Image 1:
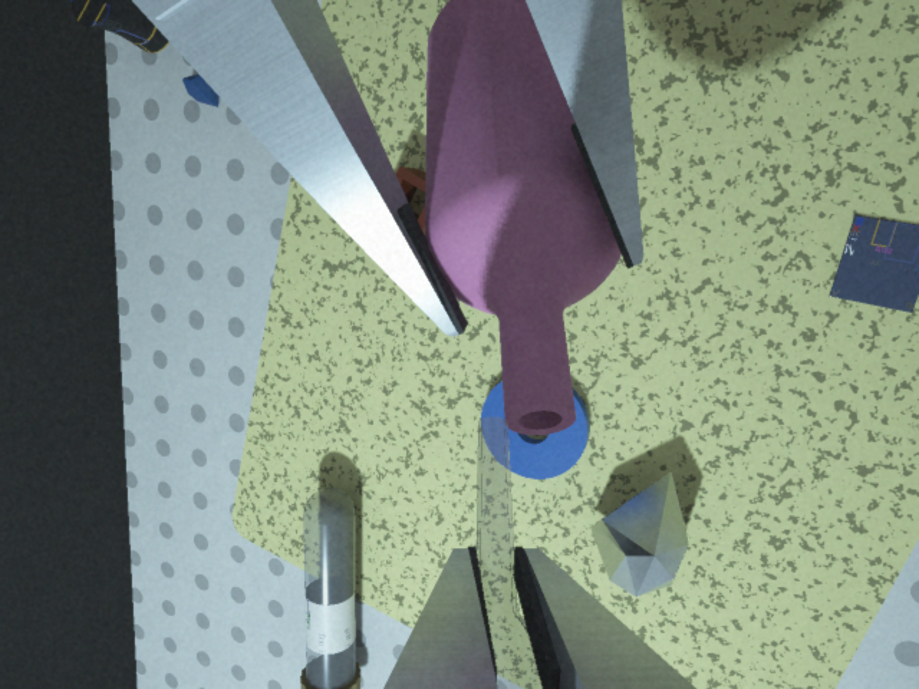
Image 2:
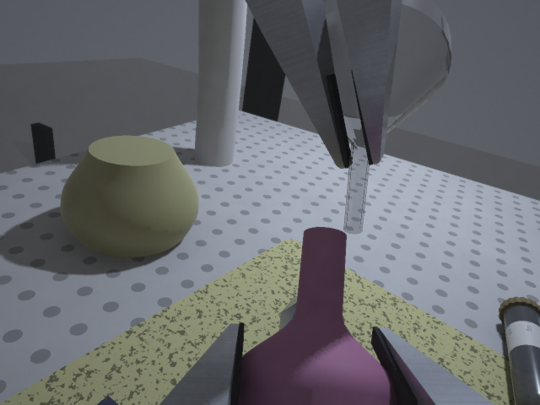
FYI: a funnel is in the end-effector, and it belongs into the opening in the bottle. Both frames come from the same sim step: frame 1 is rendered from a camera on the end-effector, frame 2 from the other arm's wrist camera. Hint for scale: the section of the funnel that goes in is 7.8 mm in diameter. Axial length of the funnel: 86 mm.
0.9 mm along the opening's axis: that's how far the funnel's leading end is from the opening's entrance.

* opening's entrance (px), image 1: [540, 420]
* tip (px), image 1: [493, 422]
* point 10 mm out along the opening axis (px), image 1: [544, 464]
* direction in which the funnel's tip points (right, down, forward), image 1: [0.01, -0.89, 0.46]
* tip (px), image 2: [352, 230]
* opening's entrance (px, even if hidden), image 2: [324, 234]
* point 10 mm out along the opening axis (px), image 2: [326, 208]
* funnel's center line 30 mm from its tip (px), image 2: [360, 157]
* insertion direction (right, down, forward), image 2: [-0.13, 0.91, -0.39]
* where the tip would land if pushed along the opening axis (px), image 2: [352, 232]
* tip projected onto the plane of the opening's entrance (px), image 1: [492, 418]
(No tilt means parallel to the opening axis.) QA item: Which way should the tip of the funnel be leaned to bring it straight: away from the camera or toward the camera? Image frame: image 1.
The tip should be leaned 4.9° away from the camera.
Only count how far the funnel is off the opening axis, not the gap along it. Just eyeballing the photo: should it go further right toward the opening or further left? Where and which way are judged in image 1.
It should go further right.
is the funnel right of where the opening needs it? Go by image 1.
no
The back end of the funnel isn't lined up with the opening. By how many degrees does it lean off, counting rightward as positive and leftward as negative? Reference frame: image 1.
-2.0°
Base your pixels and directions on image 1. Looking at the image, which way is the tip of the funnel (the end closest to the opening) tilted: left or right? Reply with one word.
right
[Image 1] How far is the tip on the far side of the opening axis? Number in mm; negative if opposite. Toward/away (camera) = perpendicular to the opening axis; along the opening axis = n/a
-2
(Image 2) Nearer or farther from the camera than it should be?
nearer
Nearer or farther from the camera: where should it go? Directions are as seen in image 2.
farther
